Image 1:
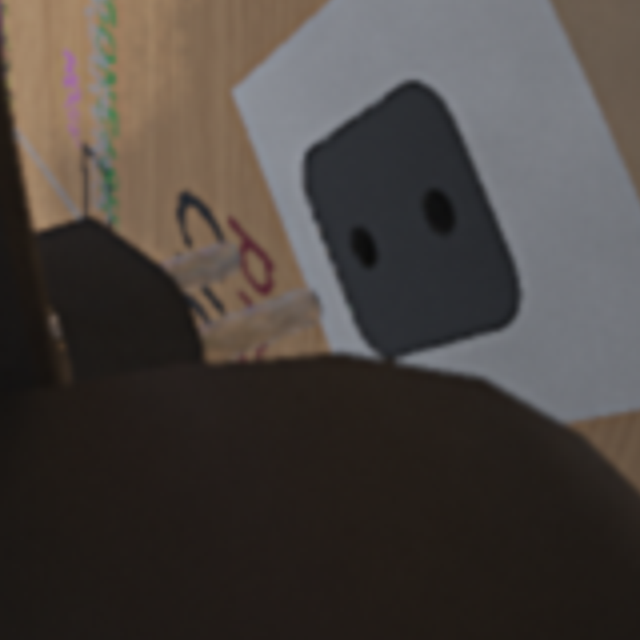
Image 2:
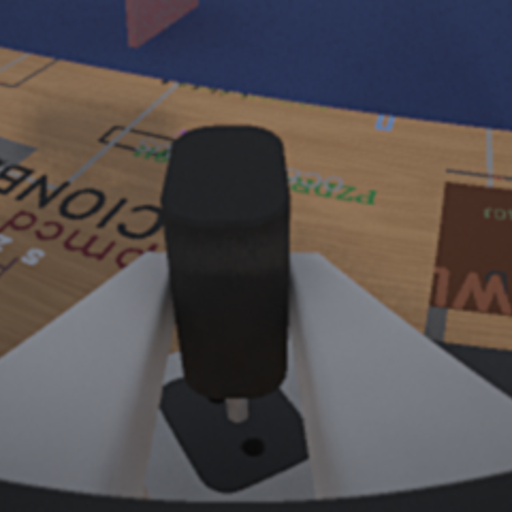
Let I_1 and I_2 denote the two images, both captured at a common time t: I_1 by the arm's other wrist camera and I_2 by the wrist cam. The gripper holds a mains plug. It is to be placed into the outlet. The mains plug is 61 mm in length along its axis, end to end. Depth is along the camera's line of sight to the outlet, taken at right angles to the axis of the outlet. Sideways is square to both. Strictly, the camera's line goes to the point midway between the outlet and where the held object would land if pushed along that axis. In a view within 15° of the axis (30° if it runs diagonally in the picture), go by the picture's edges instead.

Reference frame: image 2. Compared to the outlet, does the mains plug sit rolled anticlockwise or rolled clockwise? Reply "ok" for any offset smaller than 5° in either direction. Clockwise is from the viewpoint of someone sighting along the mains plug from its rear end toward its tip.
Clockwise

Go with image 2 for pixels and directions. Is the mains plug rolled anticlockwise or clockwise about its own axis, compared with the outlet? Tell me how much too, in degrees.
Clockwise, 28°

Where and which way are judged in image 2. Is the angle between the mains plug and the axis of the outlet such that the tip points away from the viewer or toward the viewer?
Toward

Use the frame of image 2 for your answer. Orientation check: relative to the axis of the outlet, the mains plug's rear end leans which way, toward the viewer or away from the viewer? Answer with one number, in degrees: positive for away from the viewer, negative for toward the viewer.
+2

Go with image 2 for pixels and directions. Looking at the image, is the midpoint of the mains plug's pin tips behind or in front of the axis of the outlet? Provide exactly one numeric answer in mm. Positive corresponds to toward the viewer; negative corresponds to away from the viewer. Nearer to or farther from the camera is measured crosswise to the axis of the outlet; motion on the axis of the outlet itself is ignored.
+2

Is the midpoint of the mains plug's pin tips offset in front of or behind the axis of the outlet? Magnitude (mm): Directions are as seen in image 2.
In front, 2 mm
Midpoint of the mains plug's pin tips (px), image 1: (271,279)
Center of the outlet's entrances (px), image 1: (398,231)
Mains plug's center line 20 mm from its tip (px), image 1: (109,335)
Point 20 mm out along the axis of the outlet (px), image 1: (260,285)
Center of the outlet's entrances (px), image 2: (234,420)
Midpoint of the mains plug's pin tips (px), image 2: (237,383)
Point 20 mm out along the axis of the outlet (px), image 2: (233,376)
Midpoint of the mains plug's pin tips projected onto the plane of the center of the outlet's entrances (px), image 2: (239,425)
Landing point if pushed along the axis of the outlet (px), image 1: (406,226)
